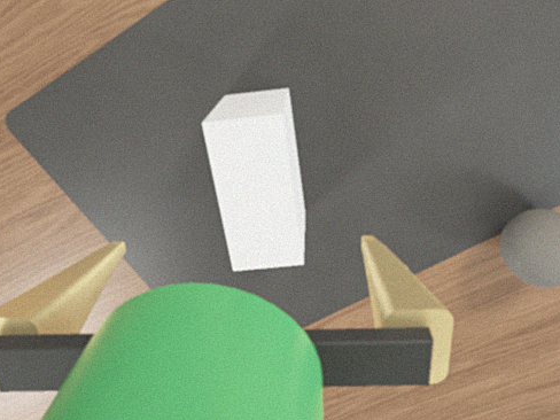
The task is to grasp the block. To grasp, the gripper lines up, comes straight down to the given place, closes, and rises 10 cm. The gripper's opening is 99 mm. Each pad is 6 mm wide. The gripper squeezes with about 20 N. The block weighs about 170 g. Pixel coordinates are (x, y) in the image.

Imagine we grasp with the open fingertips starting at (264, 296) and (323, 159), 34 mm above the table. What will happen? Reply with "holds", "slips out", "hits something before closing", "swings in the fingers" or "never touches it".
slips out
